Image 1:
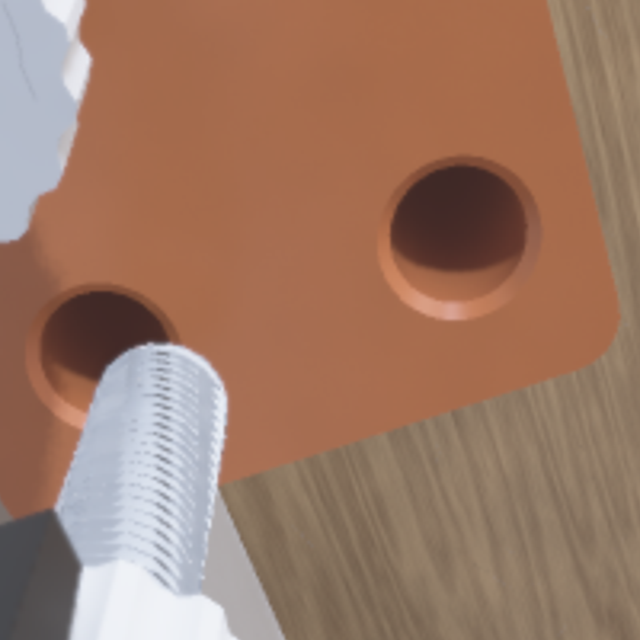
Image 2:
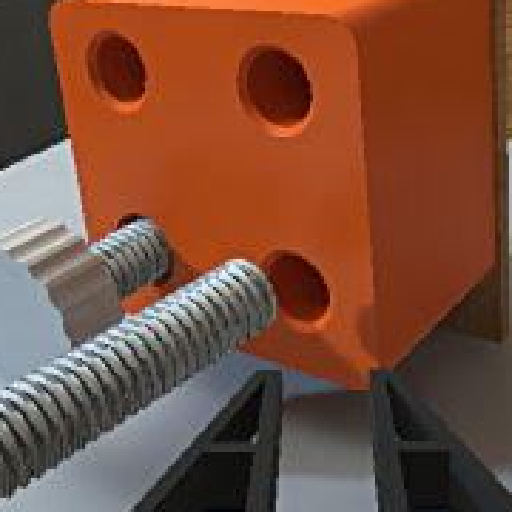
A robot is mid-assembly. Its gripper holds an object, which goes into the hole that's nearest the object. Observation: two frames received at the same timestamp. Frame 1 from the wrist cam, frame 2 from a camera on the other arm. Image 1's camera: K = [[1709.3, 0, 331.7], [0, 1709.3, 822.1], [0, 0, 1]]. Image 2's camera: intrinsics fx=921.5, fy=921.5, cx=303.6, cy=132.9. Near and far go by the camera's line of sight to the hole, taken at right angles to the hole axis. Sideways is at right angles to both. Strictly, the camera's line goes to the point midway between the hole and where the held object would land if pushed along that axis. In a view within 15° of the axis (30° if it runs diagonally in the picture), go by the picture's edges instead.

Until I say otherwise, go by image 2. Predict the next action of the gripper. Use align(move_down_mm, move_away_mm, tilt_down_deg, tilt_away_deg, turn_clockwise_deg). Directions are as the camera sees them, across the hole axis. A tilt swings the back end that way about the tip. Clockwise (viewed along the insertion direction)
align(6.7, 8.1, 3, -4, 0)
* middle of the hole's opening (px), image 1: (104, 360)
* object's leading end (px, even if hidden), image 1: (162, 406)
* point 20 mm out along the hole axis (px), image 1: (94, 414)
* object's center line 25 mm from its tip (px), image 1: (146, 469)
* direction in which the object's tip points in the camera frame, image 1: [0.01, -0.55, 0.84]
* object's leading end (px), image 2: (250, 292)
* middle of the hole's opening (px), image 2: (294, 291)
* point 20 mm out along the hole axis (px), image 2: (249, 325)
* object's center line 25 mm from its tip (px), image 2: (178, 337)
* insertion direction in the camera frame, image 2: [0.58, -0.31, 0.76]
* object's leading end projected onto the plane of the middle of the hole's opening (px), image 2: (296, 259)
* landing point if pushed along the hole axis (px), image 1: (169, 351)
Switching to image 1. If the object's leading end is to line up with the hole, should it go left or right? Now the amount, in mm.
left, 9.8 mm
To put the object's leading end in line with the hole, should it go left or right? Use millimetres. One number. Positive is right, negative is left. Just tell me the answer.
-9.8
